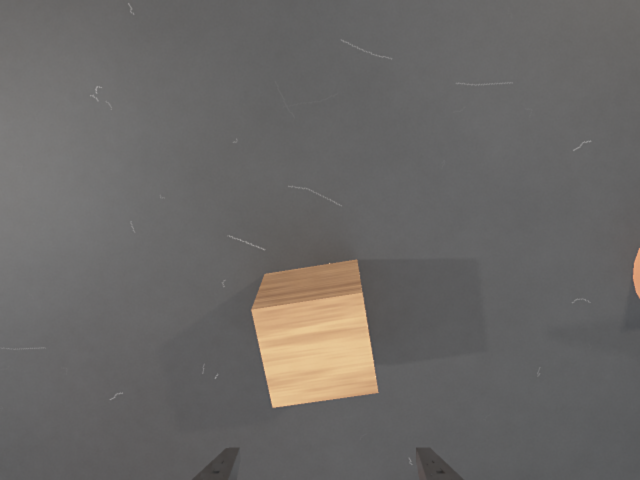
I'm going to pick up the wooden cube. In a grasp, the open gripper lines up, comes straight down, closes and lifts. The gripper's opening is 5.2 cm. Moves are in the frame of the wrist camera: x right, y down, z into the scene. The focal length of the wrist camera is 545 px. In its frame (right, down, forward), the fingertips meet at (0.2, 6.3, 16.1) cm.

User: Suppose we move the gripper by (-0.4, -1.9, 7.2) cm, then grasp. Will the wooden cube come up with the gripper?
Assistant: Yes.

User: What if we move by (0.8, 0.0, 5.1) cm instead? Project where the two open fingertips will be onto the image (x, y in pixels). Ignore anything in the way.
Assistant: (279, 403) and (413, 402)

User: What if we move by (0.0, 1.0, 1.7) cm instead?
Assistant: (248, 464) and (406, 464)
